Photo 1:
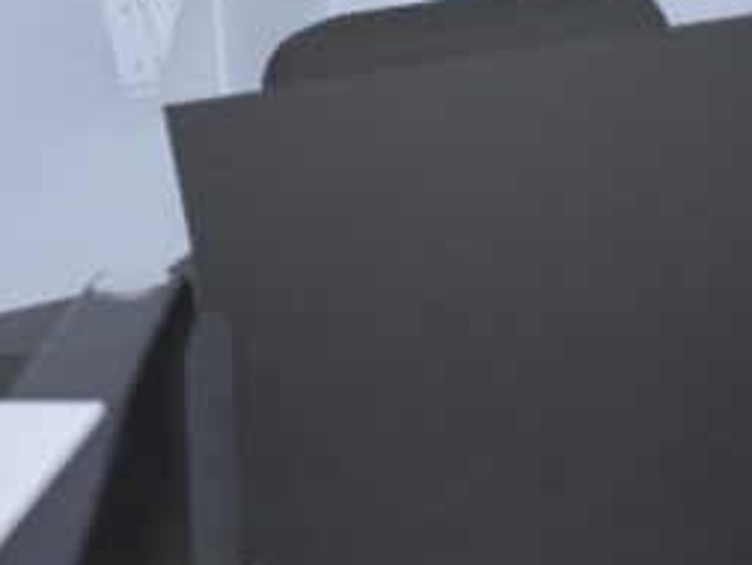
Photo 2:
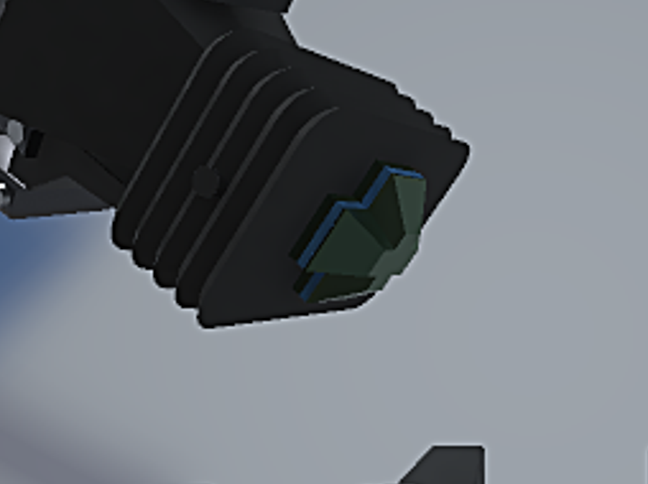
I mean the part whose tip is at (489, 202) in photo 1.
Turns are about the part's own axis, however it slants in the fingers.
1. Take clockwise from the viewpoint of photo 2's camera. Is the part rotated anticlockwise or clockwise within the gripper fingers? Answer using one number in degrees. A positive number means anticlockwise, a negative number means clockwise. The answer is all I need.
-9

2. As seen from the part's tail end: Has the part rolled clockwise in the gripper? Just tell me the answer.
no

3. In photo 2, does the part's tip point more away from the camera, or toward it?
toward

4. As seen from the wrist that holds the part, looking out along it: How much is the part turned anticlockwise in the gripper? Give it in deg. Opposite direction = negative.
9

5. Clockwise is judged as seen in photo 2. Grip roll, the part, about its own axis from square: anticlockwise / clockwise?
clockwise
